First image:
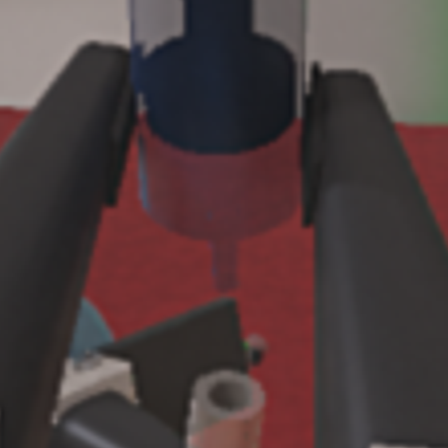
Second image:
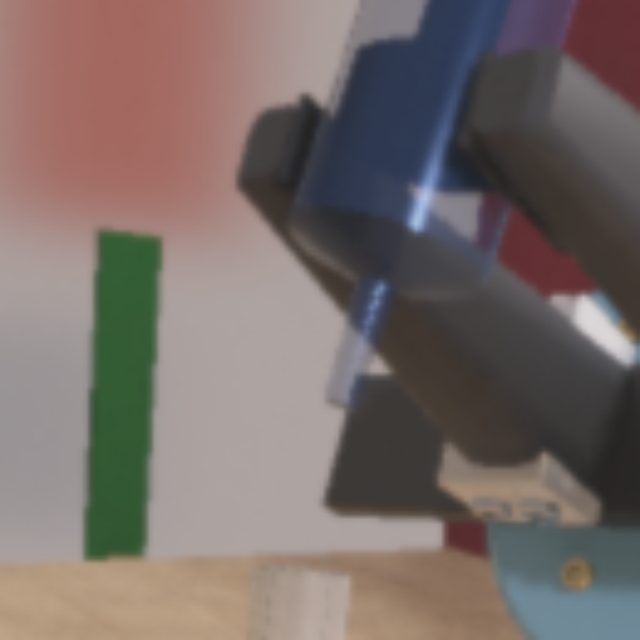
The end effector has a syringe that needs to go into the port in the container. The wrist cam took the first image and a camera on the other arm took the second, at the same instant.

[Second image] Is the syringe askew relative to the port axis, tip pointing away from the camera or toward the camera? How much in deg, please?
2 degrees toward

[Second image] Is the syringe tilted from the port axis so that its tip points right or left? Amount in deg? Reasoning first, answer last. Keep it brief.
Tip at [339, 404]
30 mm back along its center line: [433, 109]
If it were straight, that would be at [375, 90]
The difference has a component of 60.5 px right
At about 10.45 px/mm, that's 60.5 / 10.45 = 5.8 mm
Its rear end leans asin(5.8 / 30) = 11° that way, so its tip points left
So: 11 degrees left

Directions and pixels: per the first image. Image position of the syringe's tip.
[225, 284]

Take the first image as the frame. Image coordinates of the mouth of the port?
[229, 395]

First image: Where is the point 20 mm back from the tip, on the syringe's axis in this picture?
[222, 152]

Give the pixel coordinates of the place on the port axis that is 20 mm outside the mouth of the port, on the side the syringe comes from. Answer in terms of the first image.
[246, 258]

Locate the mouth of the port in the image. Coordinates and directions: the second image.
[302, 571]

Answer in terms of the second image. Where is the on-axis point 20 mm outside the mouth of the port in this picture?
[326, 364]

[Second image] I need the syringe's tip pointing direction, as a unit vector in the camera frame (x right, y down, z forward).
[-0.30, 0.95, -0.04]

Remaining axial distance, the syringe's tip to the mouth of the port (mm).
16.1 mm

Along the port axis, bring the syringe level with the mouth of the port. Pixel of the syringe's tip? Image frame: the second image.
[319, 572]

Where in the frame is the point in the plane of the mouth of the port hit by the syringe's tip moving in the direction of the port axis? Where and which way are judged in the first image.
[212, 393]

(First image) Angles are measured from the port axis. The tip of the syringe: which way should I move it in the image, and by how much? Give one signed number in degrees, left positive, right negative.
7°

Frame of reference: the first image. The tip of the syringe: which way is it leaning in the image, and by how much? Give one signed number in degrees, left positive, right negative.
-7°

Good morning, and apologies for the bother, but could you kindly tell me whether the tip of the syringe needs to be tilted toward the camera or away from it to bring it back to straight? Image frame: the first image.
Toward
